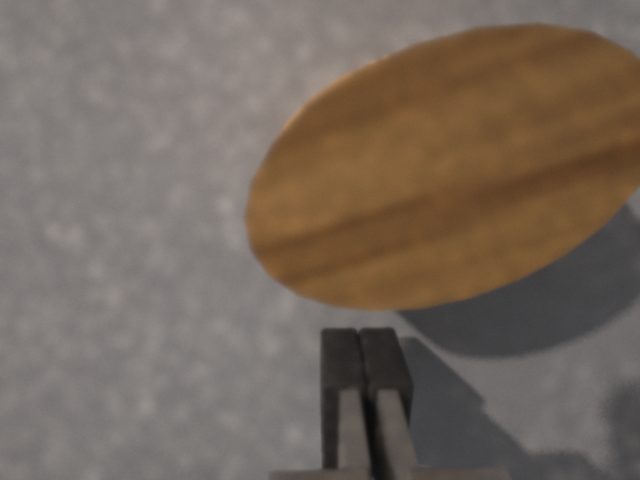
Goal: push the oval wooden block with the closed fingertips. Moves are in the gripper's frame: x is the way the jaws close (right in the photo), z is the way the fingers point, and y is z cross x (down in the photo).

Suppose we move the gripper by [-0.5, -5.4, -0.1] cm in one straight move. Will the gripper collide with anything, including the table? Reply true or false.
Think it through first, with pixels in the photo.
Path of the gripper's tip: [355, 371] to [341, 143]
Height above the table: 0.7 cm to 0.8 cm
After 2.1 cm, a finger hits the oval wooden block at [372, 287].
Answer: true

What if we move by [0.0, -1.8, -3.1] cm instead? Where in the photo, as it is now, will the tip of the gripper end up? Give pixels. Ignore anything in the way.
[382, 414]

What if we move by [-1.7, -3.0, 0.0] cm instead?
[280, 256]

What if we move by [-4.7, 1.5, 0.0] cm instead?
[166, 423]

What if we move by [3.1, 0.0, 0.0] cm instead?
[485, 369]
